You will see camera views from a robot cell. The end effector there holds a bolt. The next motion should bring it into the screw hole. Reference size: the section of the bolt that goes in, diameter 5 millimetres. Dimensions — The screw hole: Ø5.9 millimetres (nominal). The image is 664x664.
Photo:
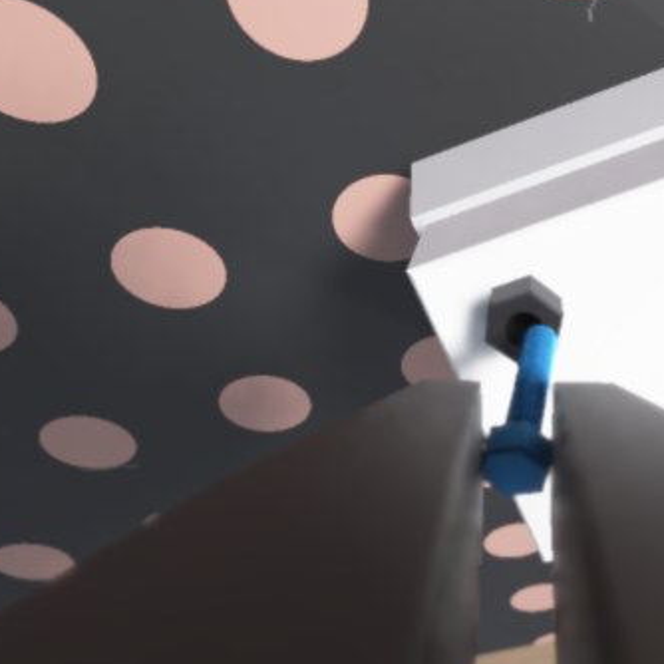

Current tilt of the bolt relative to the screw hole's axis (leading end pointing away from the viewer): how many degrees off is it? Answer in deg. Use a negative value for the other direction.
-10
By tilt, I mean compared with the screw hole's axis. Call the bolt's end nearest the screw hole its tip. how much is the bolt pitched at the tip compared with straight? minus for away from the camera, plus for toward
+10°
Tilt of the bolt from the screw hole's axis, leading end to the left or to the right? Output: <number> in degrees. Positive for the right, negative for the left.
+9
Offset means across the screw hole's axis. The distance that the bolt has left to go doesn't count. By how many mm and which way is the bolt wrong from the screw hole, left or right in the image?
2.4 mm right
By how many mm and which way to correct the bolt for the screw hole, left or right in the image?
2.4 mm left
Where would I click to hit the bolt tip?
(541,338)
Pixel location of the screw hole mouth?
(524,329)
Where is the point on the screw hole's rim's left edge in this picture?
(504,330)
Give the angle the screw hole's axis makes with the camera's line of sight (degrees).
28°
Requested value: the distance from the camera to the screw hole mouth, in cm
10.1 cm
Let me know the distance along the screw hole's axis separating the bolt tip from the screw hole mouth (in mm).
3.0 mm
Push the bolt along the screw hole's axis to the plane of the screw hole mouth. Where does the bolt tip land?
(540,329)
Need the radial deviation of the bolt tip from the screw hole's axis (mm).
2.4 mm
